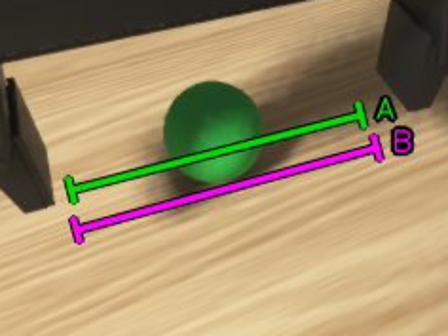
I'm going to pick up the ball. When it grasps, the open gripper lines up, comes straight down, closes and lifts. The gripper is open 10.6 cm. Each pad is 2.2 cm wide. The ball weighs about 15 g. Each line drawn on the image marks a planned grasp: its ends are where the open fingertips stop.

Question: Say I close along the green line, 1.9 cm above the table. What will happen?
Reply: It's held firmly, and lifts cleanly.
